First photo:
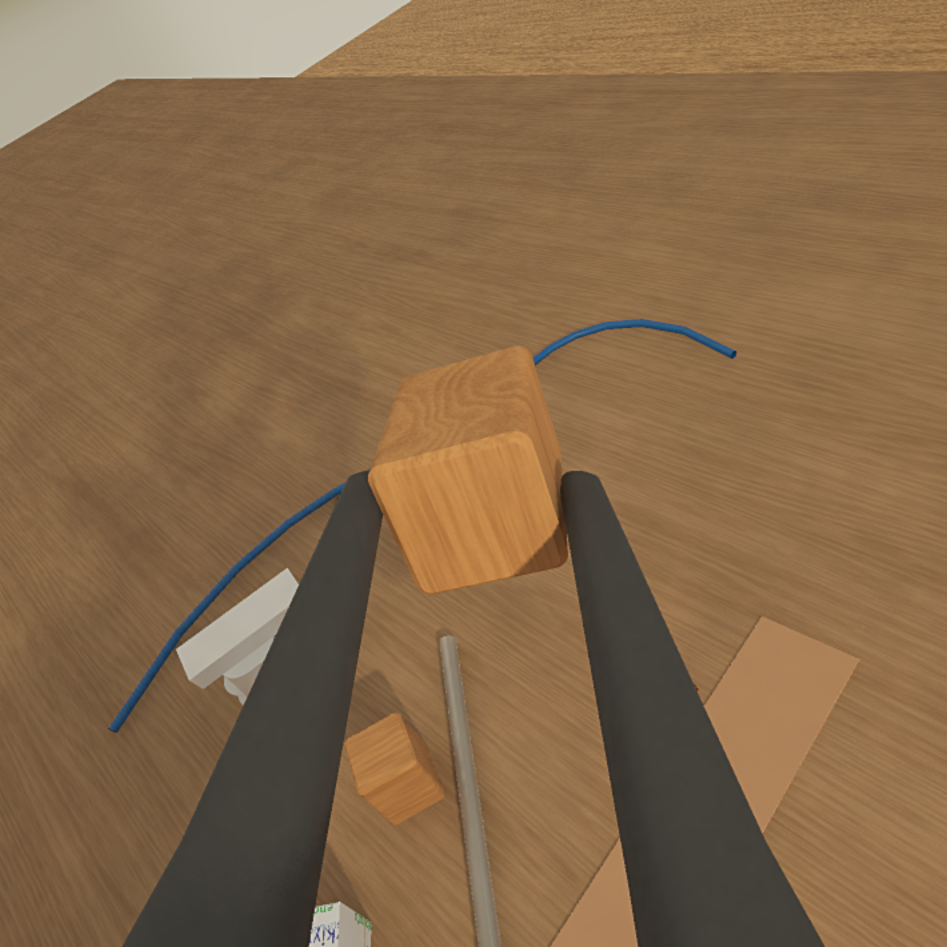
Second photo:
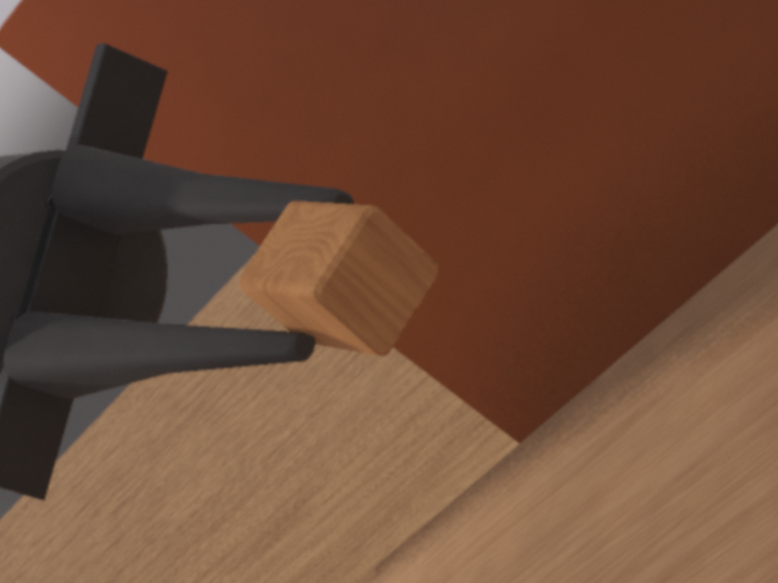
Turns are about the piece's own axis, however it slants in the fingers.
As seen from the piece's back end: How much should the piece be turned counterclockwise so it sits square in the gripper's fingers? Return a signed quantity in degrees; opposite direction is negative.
-18
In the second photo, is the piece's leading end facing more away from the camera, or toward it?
Toward
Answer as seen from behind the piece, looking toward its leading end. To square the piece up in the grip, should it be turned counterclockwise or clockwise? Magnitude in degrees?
18° clockwise
